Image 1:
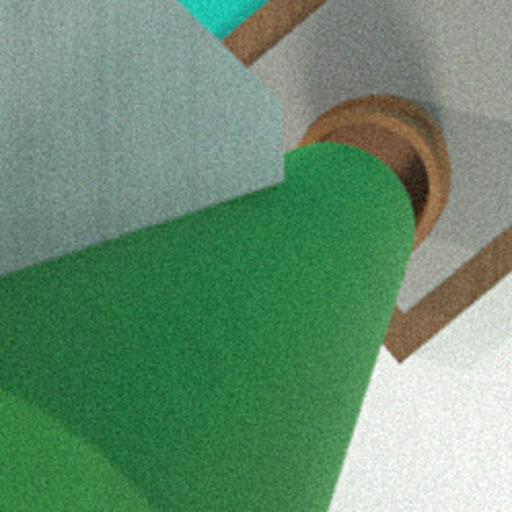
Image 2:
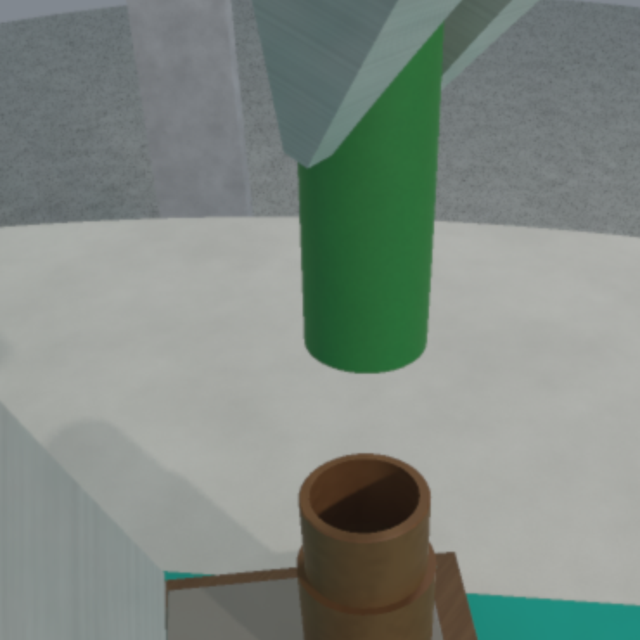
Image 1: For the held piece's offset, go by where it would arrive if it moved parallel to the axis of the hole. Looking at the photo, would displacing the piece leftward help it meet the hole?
No
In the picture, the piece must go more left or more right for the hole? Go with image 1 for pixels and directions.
More right
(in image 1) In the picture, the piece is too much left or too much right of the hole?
Too much left
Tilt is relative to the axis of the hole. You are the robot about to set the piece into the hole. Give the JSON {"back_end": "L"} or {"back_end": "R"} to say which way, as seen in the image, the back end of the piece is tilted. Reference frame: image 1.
{"back_end": "L"}
